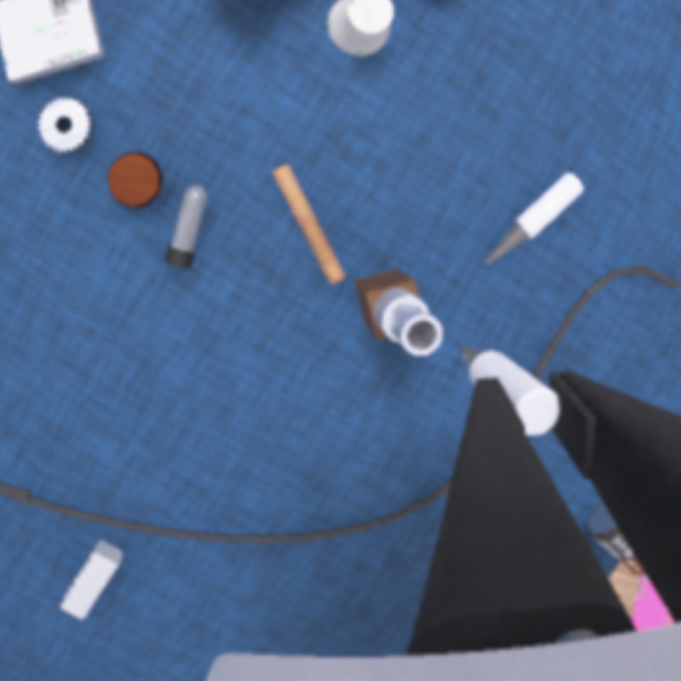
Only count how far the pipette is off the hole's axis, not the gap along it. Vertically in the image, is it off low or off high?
High
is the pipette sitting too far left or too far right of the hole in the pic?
too far right
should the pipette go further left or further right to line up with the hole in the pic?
further left
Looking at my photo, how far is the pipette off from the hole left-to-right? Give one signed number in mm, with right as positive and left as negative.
+4 mm
